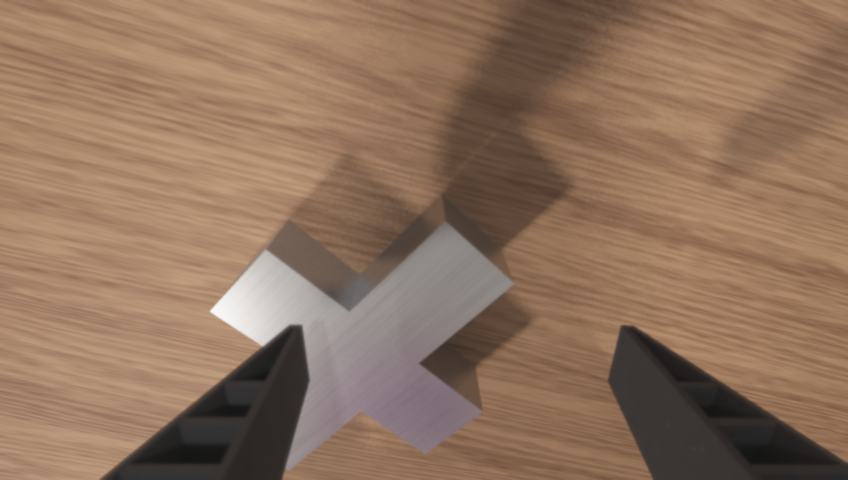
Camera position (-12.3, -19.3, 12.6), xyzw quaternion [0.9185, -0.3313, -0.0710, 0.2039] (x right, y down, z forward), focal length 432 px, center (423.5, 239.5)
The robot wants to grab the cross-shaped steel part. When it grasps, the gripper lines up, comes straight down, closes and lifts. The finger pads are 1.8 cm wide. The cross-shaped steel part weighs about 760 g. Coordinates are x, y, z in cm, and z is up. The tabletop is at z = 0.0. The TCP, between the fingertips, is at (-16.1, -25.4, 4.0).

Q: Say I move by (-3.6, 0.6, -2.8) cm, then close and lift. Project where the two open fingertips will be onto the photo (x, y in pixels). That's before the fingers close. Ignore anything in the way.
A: (236, 341) and (472, 341)

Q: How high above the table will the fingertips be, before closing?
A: 1.2 cm

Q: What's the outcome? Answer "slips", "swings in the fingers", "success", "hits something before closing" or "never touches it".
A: success

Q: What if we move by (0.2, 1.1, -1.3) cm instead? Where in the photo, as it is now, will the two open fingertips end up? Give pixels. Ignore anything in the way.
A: (292, 291) and (581, 292)

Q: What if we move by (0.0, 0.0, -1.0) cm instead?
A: (315, 328) and (598, 329)

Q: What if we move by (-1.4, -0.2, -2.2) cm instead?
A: (298, 333) and (549, 334)

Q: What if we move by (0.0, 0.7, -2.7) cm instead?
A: (311, 279) and (566, 280)
